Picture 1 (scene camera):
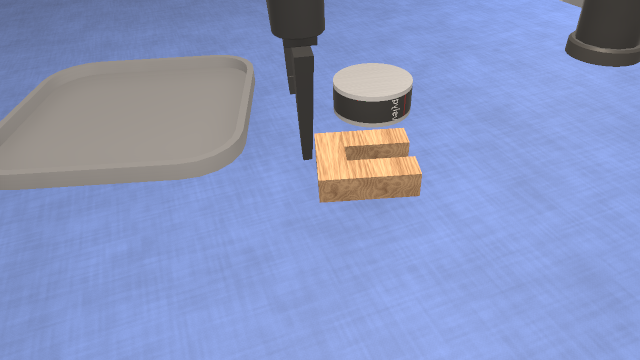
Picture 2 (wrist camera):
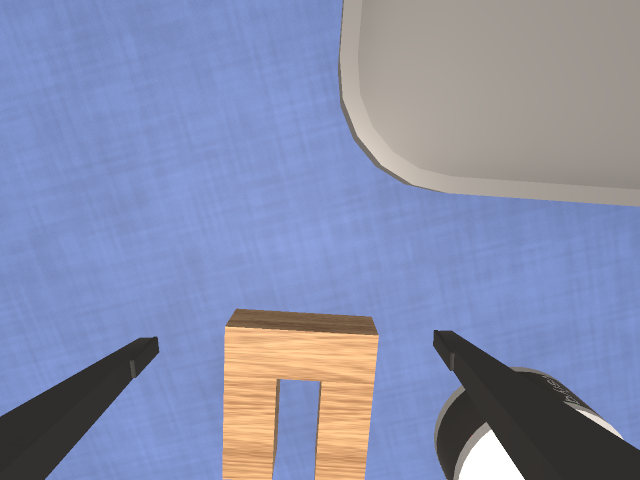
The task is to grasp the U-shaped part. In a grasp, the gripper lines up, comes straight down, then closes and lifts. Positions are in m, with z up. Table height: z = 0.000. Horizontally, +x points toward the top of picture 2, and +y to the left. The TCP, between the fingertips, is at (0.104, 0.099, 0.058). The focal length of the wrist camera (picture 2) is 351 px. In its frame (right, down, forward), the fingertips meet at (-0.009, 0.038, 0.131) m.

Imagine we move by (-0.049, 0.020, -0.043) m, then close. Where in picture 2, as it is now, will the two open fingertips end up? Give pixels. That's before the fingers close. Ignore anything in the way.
(165, 394) and (363, 389)

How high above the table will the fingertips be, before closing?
0.016 m

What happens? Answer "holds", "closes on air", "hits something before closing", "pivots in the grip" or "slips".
hits something before closing
